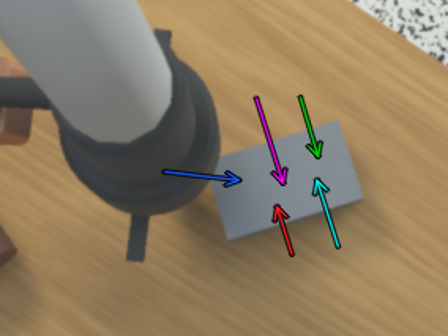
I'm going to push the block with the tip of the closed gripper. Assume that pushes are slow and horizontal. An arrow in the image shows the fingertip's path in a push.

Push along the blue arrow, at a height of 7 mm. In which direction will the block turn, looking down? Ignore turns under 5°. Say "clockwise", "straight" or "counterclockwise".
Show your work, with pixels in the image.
The push goes from [164, 171] to [238, 180].
In the image, it goes mostly right.
The center of mass is at [282, 183].
The push's line passes through the center of mass.
Pushing right, through the center of mass, slides it with almost no turn.
Answer: straight
